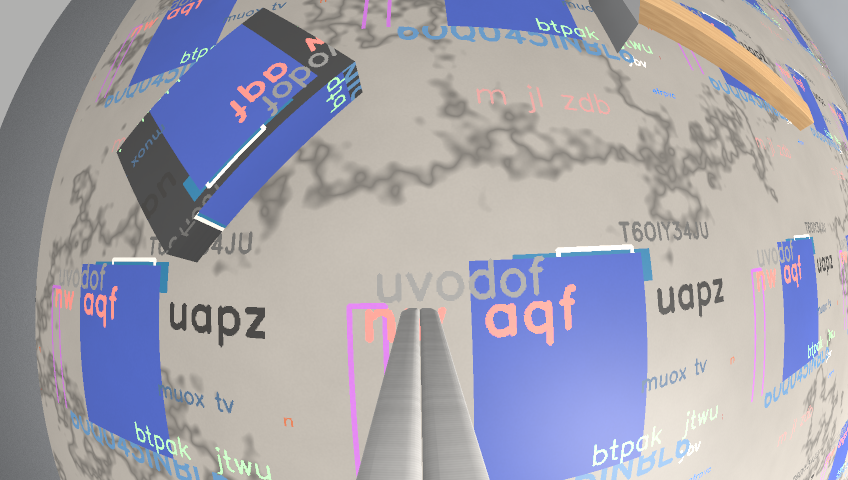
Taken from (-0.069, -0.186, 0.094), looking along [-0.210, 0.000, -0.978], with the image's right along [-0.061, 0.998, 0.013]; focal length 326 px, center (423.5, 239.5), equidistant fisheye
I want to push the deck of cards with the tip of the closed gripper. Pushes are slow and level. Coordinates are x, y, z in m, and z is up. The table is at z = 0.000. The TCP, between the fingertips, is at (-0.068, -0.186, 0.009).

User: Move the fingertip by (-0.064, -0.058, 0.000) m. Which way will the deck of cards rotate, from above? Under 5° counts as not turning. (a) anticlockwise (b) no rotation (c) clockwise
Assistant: a
